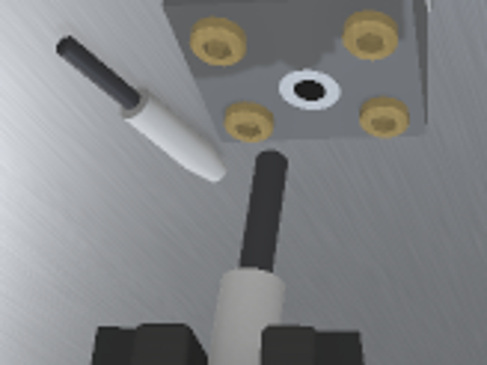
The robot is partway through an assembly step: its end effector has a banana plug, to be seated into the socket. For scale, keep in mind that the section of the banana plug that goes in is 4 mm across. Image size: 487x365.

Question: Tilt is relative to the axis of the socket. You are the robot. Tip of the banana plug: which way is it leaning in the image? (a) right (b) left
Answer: a
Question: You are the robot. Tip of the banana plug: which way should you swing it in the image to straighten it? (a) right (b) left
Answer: b
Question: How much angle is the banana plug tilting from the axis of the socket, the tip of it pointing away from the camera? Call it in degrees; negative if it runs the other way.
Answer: 0
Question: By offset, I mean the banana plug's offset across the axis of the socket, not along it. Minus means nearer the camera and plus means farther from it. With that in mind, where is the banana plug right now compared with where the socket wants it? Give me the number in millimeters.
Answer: -2.8 mm
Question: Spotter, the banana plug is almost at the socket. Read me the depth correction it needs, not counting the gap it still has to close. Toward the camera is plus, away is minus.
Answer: -2.8 mm
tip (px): (272, 156)
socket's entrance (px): (309, 90)
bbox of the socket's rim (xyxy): [293, 79, 326, 100]
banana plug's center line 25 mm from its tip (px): (245, 338)
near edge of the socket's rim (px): (311, 79)
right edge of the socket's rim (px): (326, 92)
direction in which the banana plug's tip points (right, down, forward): [0.04, -0.89, 0.46]
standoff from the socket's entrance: 13.4 mm
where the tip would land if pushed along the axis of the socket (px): (281, 72)
